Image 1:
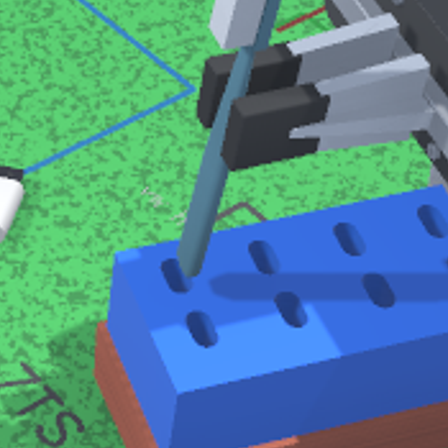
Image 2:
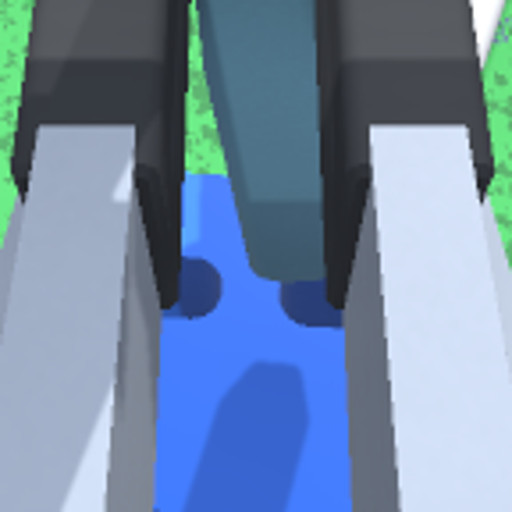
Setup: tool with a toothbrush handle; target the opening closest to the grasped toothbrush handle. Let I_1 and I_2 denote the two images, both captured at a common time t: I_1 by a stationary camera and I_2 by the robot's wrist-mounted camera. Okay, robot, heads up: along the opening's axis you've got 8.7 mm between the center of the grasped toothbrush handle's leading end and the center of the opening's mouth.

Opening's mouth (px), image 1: (176, 275)
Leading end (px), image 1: (186, 269)
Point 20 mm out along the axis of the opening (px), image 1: (183, 232)
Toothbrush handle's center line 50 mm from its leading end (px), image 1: (215, 165)
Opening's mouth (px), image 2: (335, 296)
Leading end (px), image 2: (296, 270)
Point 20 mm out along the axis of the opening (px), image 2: (345, 232)
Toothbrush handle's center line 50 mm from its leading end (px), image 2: (268, 72)
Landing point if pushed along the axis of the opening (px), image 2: (294, 296)
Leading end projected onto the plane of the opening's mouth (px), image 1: (183, 288)
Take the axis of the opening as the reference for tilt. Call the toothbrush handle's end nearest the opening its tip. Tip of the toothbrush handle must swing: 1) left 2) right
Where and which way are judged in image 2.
1
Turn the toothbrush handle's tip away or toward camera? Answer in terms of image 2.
toward
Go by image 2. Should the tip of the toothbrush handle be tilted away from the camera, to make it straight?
No
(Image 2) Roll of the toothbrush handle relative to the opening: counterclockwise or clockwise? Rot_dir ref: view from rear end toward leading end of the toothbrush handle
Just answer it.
Counterclockwise
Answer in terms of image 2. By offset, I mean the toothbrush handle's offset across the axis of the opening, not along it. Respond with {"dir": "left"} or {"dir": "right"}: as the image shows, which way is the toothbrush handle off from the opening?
{"dir": "left"}
